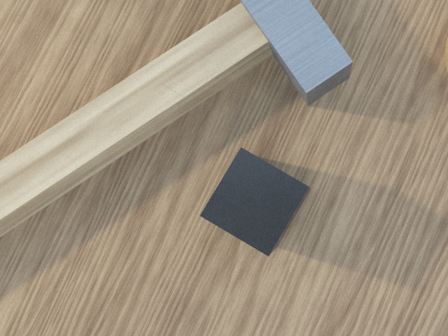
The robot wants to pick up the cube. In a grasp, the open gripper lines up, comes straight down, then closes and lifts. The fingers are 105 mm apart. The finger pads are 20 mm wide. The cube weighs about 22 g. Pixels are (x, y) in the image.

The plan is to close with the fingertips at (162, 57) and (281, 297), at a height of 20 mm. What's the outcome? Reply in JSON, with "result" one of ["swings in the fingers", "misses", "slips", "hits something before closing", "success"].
{"result": "success"}
